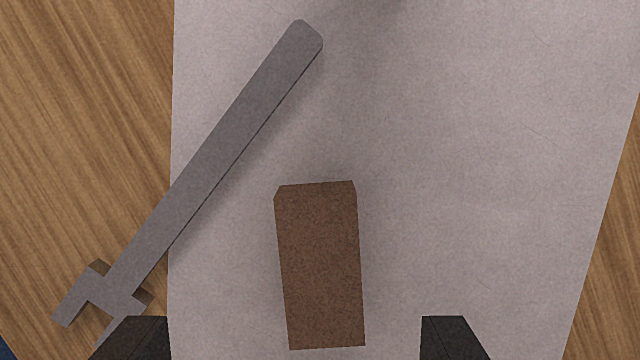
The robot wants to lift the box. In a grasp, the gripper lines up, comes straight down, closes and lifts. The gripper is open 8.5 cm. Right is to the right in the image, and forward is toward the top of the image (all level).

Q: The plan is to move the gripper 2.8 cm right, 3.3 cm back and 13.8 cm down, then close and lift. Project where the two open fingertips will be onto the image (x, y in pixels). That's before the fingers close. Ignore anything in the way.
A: (289, 259) and (407, 259)

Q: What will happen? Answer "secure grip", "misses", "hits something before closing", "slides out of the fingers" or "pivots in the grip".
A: hits something before closing
